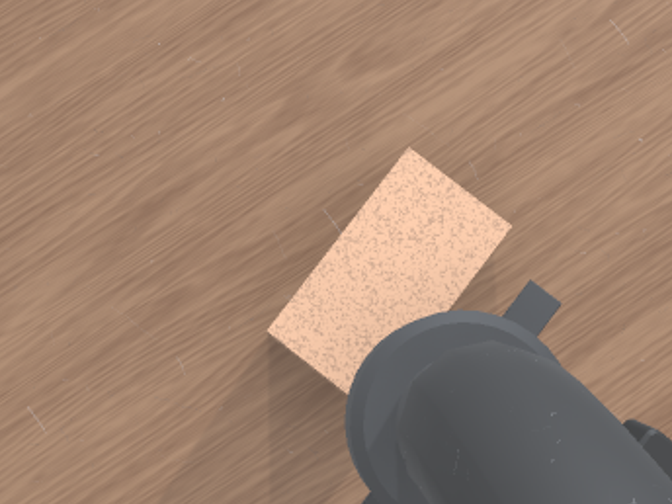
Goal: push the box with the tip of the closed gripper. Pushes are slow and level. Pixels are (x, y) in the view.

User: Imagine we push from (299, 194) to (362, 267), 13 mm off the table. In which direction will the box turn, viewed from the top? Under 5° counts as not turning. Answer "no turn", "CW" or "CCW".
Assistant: no turn
